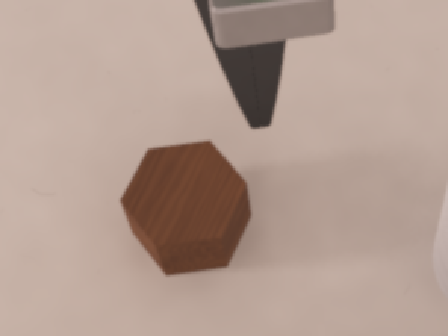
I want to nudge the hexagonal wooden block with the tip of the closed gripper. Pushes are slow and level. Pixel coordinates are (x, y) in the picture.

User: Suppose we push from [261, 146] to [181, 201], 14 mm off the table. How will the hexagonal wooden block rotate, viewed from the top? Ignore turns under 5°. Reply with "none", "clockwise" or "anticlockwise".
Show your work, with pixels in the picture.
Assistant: In the picture, it goes mostly left.
The center of mass is at [188, 208]. Projected to the push's height, it's at [189, 214].
The push's line passes above the center of mass.
Pushing left, above the center of mass, turns it counterclockwise.
Answer: anticlockwise
